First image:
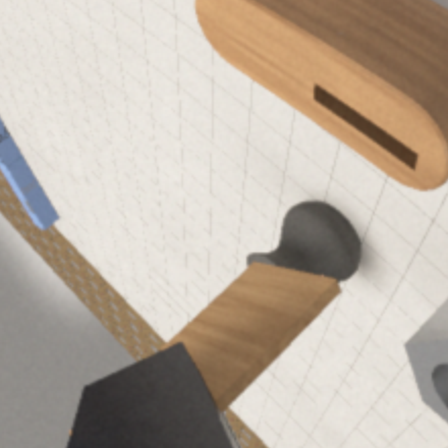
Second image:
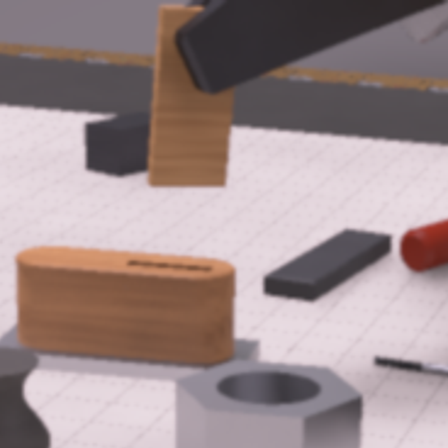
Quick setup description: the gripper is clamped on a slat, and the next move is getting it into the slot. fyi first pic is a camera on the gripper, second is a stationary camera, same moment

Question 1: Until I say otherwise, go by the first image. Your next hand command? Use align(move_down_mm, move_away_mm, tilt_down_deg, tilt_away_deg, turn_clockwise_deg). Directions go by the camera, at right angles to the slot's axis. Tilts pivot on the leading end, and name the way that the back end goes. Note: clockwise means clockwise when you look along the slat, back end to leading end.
align(-11.4, -8.1, -2, 3, 37)
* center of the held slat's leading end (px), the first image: [296, 274]
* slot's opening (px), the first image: [363, 125]
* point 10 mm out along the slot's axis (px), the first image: [326, 157]
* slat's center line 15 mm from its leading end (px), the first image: [235, 334]
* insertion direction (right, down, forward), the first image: [0.75, -0.61, 0.25]
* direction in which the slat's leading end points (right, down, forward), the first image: [0.72, -0.62, 0.31]
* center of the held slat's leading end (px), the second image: [187, 186]
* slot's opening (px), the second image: [169, 265]
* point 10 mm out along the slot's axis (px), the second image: [169, 229]
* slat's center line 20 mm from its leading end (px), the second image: [192, 107]
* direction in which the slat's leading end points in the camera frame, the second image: [-0.10, 0.92, 0.38]
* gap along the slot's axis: 24.5 mm
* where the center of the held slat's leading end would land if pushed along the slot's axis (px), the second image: [186, 279]
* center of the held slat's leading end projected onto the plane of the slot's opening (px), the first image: [387, 191]
